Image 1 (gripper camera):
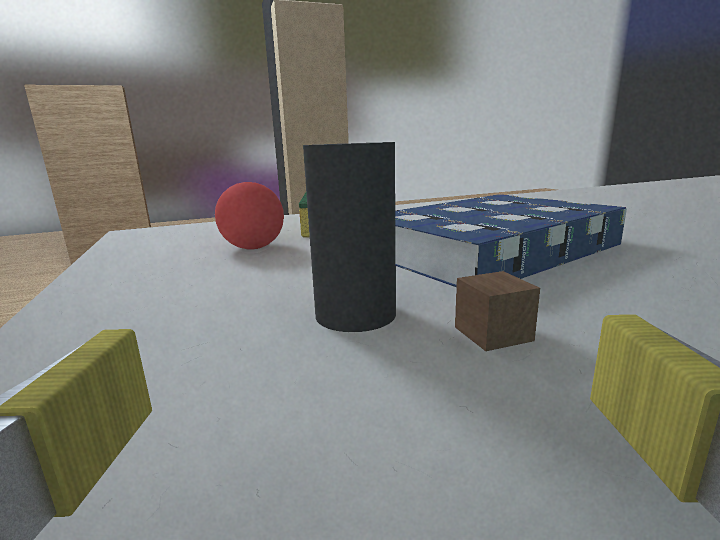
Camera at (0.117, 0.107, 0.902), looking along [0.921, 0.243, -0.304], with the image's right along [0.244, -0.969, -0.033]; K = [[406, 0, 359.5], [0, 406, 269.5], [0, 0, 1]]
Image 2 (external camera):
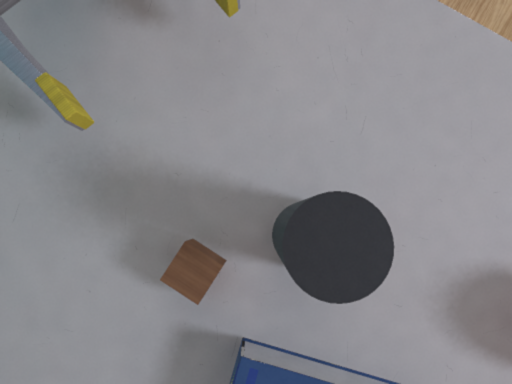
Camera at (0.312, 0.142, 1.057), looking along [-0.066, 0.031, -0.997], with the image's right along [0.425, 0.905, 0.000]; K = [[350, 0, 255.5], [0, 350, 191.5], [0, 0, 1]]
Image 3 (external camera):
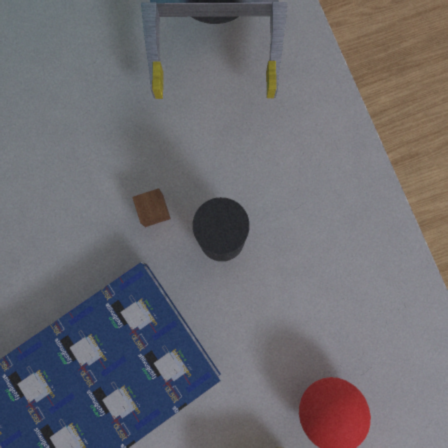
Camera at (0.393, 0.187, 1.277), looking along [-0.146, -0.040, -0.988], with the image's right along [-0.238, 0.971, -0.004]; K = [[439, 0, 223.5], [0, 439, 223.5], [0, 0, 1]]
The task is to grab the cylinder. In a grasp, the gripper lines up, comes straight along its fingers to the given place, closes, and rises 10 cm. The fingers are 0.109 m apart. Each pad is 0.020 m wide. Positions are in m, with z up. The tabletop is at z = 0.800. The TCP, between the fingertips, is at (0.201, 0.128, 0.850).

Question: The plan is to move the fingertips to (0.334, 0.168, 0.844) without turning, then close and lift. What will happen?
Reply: It's held firmly, and lifts cleanly.

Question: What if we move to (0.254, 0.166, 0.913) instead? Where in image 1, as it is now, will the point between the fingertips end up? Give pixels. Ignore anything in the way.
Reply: (289, 110)
